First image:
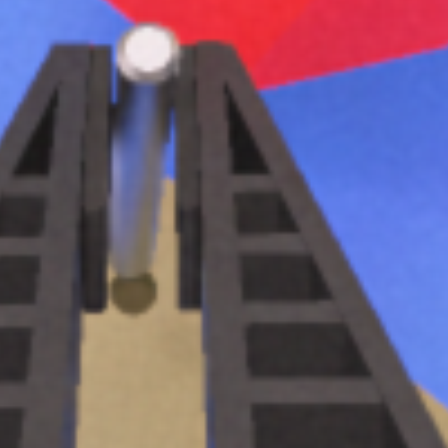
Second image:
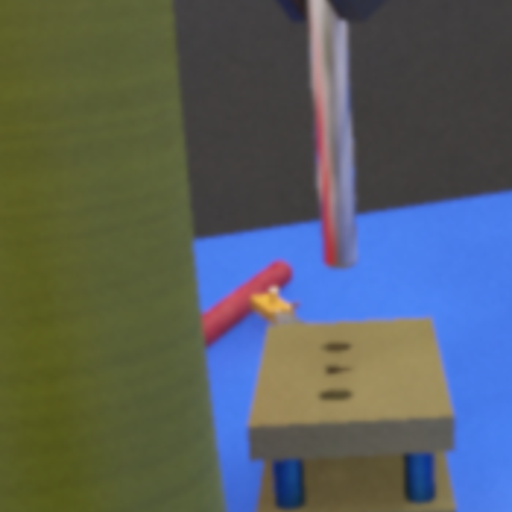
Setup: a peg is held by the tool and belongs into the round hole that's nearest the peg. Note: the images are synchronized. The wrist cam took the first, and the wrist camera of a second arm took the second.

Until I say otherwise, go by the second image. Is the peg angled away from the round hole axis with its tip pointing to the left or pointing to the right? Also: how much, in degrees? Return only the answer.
0 degrees
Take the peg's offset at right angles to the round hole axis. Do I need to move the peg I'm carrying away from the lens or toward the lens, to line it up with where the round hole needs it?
I need to move it toward the lens.
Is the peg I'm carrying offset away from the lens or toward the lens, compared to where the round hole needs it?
It's offset away from the lens.
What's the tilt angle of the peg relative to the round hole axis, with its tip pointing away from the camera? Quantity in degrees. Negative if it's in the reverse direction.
-3
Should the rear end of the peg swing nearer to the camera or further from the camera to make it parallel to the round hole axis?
nearer
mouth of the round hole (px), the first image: [133, 290]
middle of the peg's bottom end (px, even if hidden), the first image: [129, 254]
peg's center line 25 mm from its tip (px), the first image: [136, 179]
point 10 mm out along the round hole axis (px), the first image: [132, 263]
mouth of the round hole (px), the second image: [335, 395]
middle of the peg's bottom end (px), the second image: [340, 267]
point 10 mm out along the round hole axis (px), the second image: [331, 335]
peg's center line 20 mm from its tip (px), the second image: [333, 137]
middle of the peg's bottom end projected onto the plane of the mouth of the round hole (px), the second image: [347, 391]
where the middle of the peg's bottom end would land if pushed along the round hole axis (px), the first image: [132, 311]
